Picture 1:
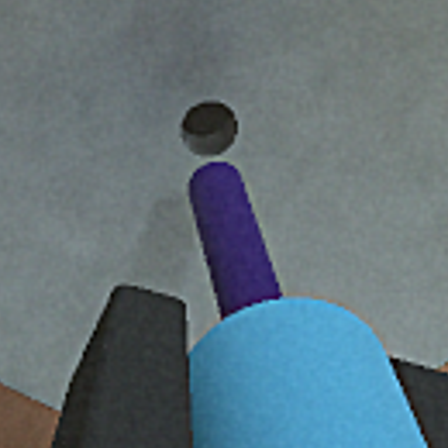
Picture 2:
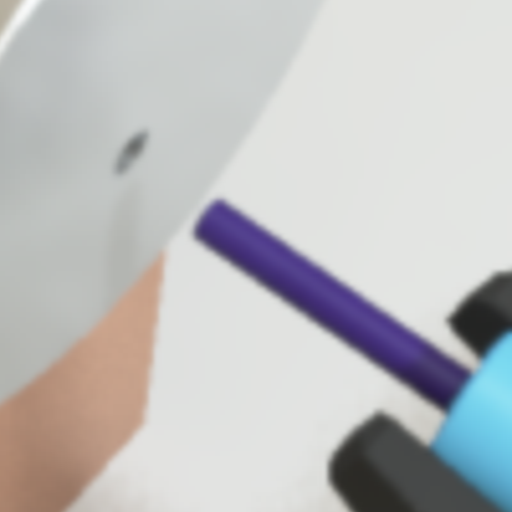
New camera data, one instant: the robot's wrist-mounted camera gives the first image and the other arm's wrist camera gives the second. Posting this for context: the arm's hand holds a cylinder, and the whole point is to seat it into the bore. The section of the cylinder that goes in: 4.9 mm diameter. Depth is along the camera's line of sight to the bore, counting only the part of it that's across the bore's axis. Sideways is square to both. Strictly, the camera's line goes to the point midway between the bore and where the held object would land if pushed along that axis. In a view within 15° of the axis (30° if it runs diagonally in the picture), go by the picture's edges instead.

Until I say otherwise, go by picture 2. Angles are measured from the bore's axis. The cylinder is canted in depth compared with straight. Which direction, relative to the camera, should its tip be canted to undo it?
Away from the camera

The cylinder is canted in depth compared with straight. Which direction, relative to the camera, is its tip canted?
Toward the camera

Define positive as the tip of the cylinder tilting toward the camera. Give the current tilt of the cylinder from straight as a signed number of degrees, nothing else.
5

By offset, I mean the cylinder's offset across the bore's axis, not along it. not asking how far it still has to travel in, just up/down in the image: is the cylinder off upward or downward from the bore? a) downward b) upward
a

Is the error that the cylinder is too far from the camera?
Yes
